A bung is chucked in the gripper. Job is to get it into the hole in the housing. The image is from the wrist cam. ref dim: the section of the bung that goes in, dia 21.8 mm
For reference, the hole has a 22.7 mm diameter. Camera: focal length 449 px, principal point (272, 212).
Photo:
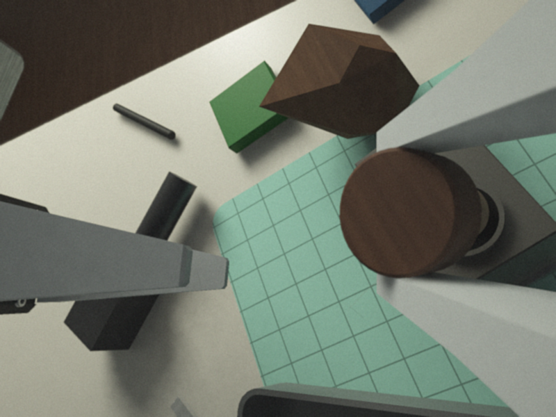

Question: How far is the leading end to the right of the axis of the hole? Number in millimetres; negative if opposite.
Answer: 0

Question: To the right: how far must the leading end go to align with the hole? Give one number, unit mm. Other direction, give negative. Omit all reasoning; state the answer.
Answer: 0

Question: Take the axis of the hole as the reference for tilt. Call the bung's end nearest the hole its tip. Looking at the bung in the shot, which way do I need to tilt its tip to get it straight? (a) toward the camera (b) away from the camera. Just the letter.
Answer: a

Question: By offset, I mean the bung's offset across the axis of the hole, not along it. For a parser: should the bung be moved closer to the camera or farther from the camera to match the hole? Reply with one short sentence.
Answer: It should be moved farther from the camera.

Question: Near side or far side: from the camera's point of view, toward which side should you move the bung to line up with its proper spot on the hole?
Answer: Far side

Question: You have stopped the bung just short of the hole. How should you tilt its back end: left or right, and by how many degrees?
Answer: Right, 18°

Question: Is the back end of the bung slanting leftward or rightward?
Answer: It slants leftward.
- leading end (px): (459, 212)
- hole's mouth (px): (460, 217)
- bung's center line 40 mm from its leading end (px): (396, 212)
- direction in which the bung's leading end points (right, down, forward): [0.67, 0.00, 0.74]
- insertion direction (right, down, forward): [0.49, 0.29, 0.82]
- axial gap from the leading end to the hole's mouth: 13 mm
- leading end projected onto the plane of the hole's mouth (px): (464, 224)
